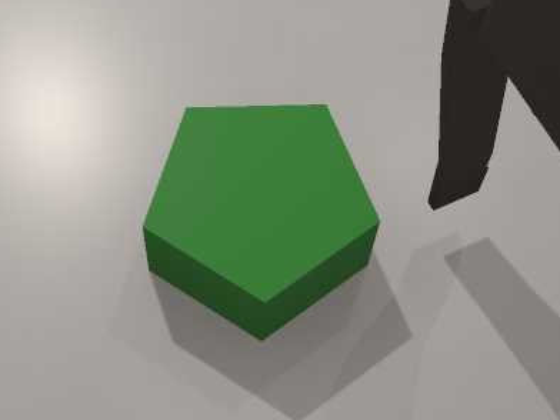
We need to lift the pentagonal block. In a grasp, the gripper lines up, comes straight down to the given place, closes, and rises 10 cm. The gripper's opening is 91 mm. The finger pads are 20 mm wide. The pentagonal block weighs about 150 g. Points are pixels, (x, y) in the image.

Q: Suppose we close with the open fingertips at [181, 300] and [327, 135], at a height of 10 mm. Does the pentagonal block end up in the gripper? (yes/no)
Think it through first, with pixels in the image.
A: Way in: clear.
The fingers overlap it by 26 mm from their tips.
Width at the pads: 80 mm
Once gripped, the pads press on it head-on.
Weight: about 150 g
Center of mass: [258, 214], 5 mm horizontally from the middle of where it's gripped
The pads can hold that.
Answer: yes
